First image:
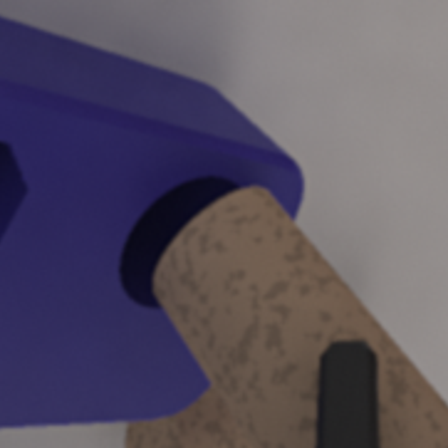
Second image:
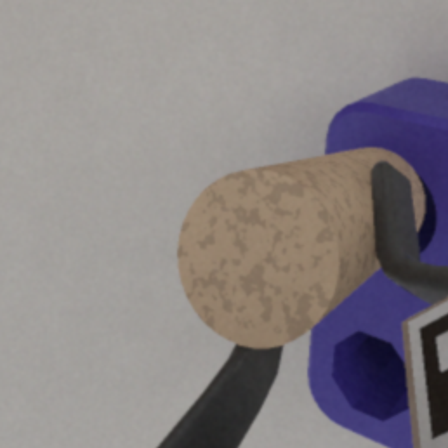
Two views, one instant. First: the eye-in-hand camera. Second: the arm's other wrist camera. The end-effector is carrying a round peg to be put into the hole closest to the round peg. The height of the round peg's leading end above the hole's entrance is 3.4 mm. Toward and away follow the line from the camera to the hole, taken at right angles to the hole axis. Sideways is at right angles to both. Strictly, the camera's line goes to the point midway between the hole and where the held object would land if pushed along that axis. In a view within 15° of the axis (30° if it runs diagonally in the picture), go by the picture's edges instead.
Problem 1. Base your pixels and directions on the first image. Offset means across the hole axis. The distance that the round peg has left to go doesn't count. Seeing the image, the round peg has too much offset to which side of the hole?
The right

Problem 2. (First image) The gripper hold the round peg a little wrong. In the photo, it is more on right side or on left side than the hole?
Right side

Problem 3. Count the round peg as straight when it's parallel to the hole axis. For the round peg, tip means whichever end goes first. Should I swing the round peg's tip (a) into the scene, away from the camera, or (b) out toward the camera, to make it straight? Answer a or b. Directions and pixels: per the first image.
a
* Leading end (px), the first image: (216, 244)
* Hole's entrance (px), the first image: (188, 242)
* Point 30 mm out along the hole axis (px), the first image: (289, 378)
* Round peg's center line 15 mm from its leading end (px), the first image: (272, 320)
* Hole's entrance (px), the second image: (386, 209)
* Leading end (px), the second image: (372, 201)
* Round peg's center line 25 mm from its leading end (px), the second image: (339, 217)
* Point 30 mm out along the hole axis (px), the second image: (317, 264)
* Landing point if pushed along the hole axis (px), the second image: (379, 196)
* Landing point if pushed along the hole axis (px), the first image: (206, 231)
